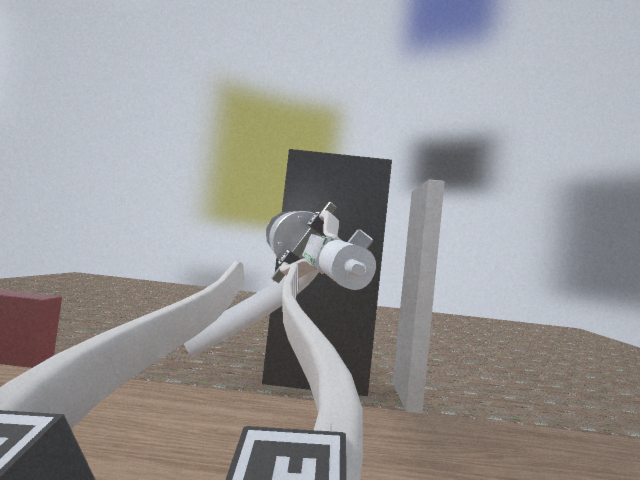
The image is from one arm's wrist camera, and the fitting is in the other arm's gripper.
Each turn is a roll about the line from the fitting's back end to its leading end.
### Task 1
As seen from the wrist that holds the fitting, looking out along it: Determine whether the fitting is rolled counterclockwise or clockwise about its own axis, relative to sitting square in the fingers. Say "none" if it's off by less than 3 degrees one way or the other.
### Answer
Clockwise
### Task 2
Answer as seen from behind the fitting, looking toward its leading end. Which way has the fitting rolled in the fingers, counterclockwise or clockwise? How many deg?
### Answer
15 degrees clockwise
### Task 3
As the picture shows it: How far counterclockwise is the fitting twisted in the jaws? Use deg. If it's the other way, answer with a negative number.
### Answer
15
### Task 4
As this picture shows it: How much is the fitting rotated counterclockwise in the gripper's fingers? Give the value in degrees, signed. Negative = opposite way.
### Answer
15
